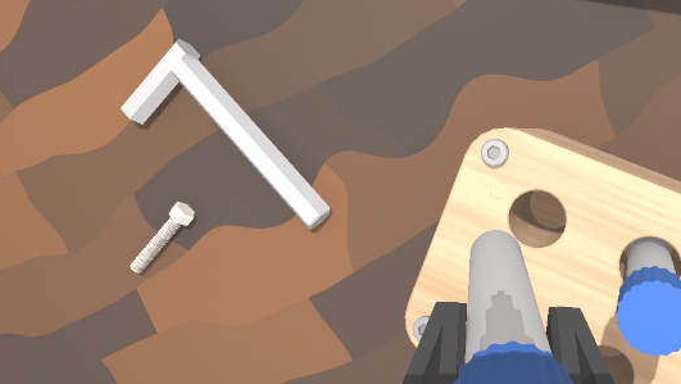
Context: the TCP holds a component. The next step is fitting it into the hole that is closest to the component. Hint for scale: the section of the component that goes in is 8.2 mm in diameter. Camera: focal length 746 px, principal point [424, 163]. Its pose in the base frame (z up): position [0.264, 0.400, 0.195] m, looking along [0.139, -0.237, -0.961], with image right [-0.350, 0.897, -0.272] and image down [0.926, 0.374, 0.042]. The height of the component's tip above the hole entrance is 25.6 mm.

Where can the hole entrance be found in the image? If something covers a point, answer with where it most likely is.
[536, 219]

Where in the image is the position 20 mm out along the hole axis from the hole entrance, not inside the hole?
[521, 233]

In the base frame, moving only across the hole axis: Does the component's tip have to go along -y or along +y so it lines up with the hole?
+y

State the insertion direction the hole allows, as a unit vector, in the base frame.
[0.00, 0.00, -1.00]

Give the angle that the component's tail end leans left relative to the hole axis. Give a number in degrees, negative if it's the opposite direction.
-12

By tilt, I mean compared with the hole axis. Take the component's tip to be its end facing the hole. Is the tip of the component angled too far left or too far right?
Too far left

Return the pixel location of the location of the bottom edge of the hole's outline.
[536, 248]

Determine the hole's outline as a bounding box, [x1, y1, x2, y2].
[508, 190, 566, 248]

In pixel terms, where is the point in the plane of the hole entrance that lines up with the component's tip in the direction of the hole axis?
[519, 232]

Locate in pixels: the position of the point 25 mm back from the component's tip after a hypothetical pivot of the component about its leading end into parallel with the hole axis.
[460, 285]

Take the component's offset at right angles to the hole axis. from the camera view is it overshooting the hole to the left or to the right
to the left

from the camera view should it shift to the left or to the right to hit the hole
to the right

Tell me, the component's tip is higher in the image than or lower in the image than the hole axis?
Lower

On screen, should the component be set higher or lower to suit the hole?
higher

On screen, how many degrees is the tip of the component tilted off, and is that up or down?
2°, up

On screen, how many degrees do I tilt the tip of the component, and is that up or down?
2°, down

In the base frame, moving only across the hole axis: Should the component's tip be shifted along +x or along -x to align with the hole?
-x

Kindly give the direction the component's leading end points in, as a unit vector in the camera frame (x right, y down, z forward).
[0.07, -0.08, 0.99]

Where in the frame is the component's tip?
[495, 254]

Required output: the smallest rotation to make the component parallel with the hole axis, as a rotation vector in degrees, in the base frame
[12, 2, 0]

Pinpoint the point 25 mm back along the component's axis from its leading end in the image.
[500, 295]

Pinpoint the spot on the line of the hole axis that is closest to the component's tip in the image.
[516, 238]

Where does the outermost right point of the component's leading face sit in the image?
[518, 254]

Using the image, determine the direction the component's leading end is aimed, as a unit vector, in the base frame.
[0.04, -0.20, -0.98]
